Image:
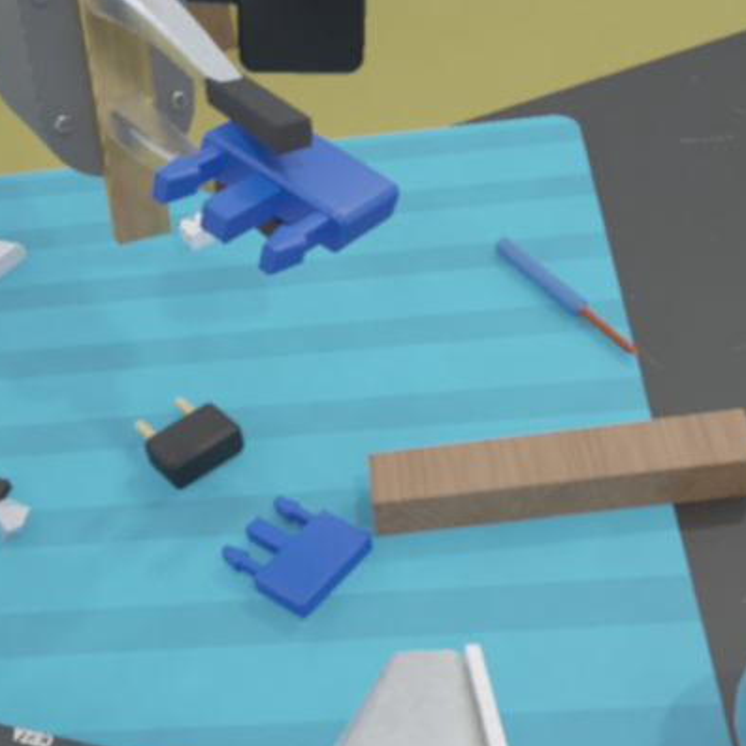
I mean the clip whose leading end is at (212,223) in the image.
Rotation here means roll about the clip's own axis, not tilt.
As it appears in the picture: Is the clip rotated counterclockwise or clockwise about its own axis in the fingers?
Clockwise
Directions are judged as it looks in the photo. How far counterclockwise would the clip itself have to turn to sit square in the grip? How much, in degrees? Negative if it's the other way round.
17
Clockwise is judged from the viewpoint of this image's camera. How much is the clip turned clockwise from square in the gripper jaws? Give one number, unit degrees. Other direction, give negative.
17
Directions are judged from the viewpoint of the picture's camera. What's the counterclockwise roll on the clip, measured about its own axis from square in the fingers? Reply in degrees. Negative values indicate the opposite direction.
-17
